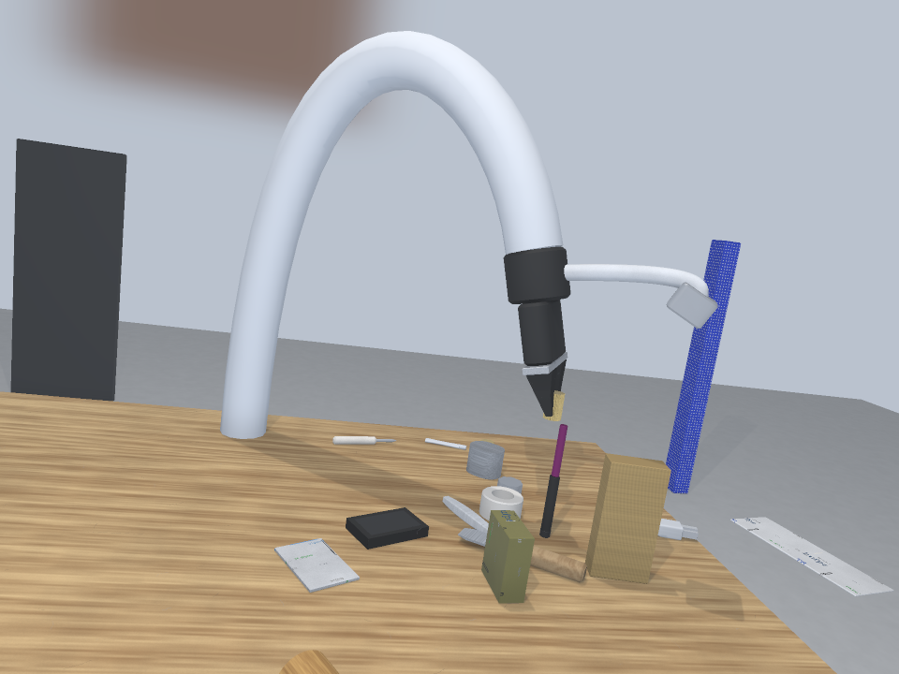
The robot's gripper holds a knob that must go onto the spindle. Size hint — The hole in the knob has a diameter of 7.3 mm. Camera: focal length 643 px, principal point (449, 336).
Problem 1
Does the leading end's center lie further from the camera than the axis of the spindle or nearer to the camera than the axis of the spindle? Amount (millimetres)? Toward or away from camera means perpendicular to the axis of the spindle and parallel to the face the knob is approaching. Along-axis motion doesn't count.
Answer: Hard to tell from this view: probably between 4 mm nearer and 9 mm further. I'd look again from closer, or from another side.
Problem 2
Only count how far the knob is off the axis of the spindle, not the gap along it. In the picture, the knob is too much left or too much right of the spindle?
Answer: Too much left
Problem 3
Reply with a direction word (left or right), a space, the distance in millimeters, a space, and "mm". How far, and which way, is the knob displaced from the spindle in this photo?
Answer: left 11 mm
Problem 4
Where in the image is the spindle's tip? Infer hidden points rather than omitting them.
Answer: (564, 425)
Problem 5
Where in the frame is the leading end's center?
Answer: (551, 418)
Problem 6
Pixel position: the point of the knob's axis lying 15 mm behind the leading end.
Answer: (554, 402)
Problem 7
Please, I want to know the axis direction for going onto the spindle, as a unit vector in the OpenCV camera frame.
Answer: [-0.14, 0.98, 0.17]
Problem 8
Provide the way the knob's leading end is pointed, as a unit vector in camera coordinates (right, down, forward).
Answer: [-0.13, 0.98, 0.15]
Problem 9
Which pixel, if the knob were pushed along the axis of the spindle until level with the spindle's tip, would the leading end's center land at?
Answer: (551, 422)
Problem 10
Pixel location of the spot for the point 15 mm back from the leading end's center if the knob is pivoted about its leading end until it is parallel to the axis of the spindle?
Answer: (554, 402)
